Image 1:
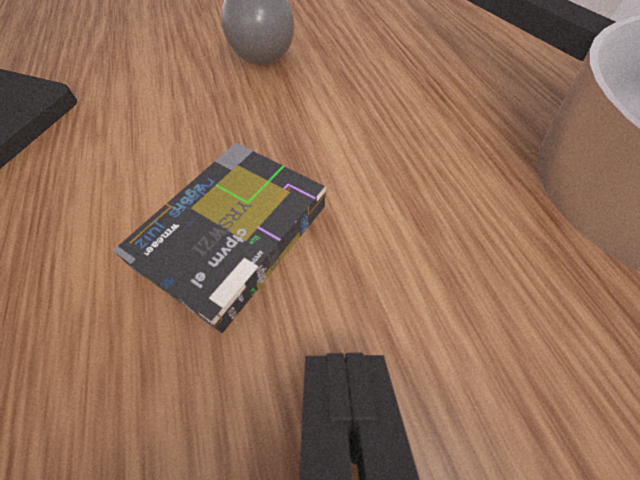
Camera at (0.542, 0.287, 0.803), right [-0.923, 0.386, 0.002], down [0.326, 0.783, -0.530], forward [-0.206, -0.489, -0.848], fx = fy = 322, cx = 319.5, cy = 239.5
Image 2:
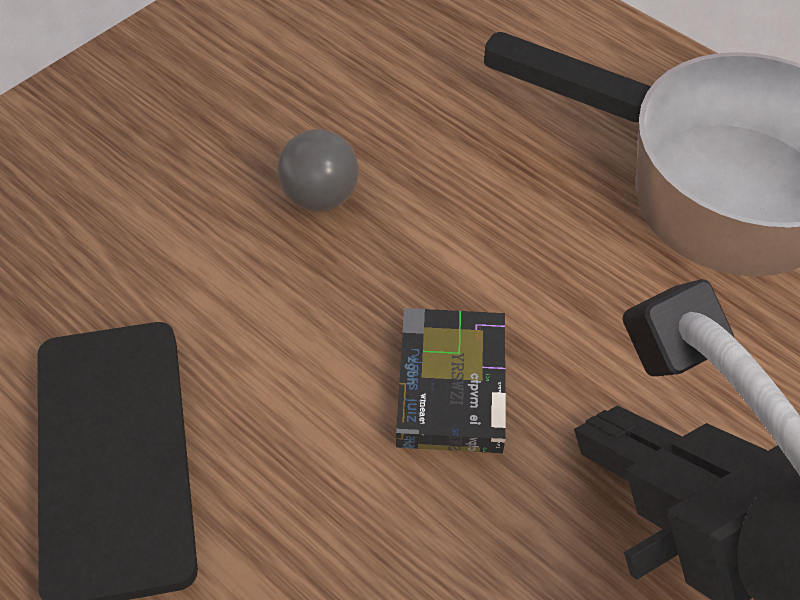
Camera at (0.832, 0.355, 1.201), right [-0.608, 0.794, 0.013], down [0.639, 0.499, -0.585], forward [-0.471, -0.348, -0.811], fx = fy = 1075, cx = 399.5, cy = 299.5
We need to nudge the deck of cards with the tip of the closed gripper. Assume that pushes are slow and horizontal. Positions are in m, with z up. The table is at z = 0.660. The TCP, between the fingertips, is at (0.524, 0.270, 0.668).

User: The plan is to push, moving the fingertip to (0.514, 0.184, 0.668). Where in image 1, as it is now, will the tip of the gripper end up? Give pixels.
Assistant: (293, 205)

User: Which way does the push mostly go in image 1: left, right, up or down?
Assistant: up

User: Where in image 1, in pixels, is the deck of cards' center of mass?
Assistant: (230, 226)

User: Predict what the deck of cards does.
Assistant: It slides, and turns counterclockwise by about 30° (seen from above).

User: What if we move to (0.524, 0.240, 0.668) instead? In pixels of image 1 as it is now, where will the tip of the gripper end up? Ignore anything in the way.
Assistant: (314, 304)
